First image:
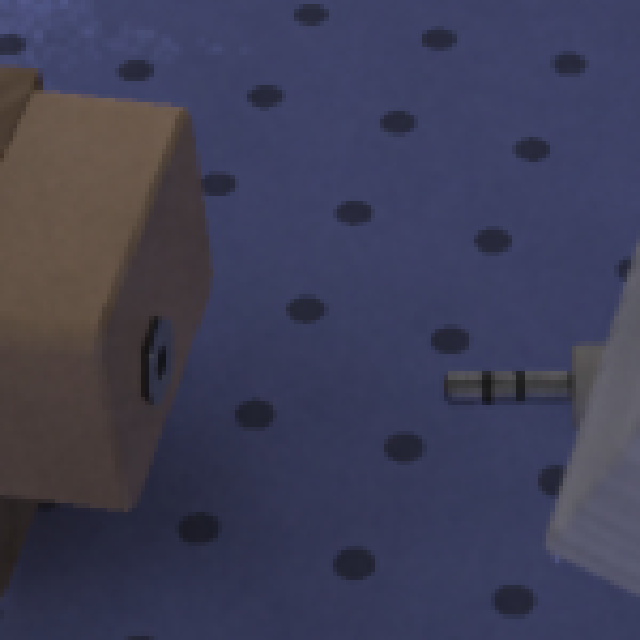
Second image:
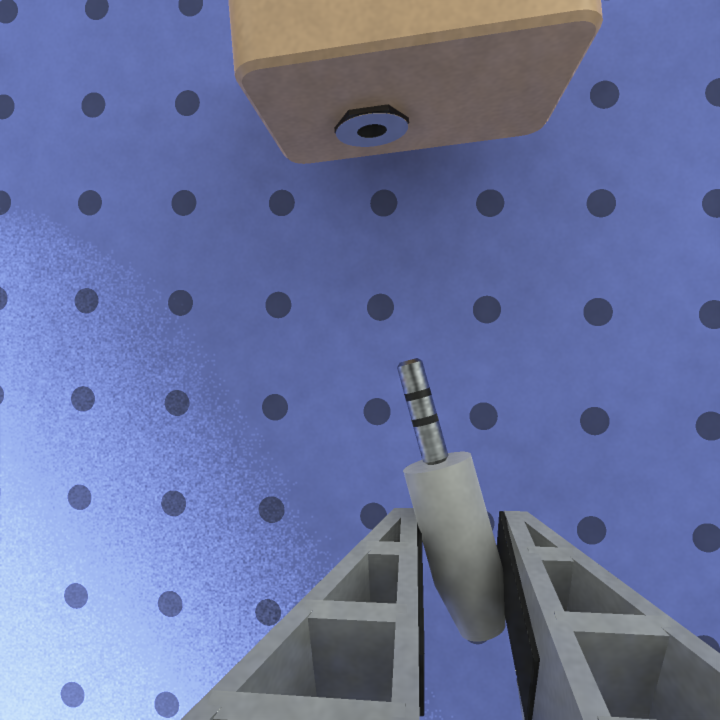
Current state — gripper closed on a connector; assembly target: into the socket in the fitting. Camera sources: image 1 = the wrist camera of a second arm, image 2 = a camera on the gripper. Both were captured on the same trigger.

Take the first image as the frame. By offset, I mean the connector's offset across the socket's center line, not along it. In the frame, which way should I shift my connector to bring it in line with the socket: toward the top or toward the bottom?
bottom
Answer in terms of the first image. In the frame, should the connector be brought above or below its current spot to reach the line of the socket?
Below
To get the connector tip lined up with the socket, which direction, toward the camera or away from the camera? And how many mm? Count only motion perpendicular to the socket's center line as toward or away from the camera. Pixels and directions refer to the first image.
toward, 2 mm
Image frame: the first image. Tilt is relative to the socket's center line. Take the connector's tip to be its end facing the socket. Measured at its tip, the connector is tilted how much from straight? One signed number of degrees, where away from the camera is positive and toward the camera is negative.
-7°
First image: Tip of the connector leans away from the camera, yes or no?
No
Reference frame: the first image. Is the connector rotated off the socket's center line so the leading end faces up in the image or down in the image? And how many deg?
down, 8°
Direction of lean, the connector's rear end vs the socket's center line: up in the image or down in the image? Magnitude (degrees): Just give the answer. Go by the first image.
up, 8°
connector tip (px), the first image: x=444, y=388
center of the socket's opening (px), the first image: x=161, y=362
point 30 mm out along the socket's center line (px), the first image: x=432, y=395
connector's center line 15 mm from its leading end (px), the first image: x=581, y=387
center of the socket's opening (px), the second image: x=371, y=130
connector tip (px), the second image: x=408, y=360
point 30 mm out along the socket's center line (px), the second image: x=392, y=354
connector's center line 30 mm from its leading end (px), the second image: x=469, y=580
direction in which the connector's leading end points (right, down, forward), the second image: [-0.26, -0.96, 0.04]
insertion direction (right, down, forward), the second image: [-0.09, -1.00, 0.02]
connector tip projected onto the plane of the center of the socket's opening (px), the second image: x=387, y=131
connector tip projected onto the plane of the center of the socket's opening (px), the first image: x=166, y=354
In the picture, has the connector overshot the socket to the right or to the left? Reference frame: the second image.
It has overshot to the right.
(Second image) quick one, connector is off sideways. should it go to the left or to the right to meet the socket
to the left
